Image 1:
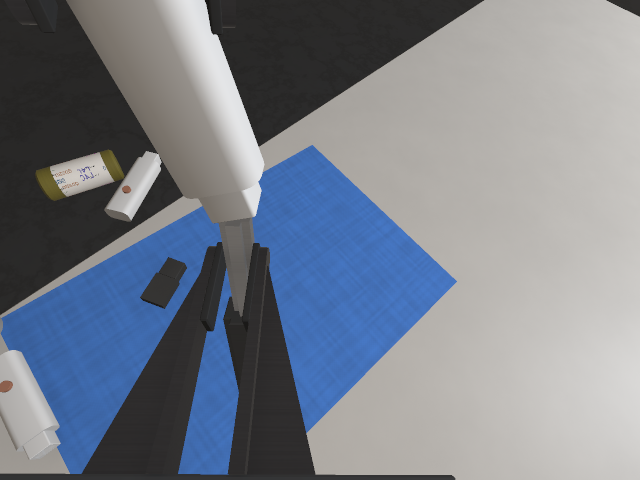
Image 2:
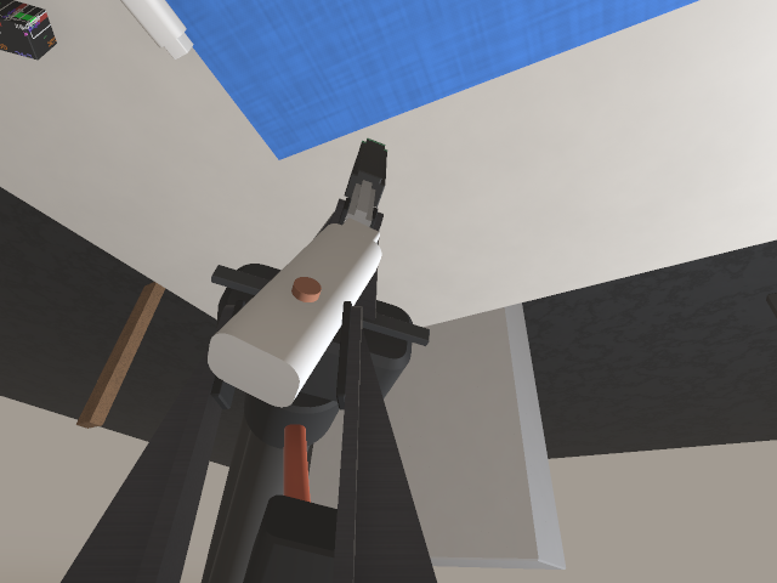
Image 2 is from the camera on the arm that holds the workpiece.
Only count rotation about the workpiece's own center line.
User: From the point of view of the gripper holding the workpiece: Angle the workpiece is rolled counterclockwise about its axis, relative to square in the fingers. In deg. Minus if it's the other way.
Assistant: -20
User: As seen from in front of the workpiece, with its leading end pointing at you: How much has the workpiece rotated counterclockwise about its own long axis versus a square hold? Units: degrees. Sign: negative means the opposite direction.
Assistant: 20
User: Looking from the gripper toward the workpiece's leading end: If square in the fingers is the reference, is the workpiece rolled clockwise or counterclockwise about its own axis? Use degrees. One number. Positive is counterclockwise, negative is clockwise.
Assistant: -20
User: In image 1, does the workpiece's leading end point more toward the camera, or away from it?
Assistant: Away
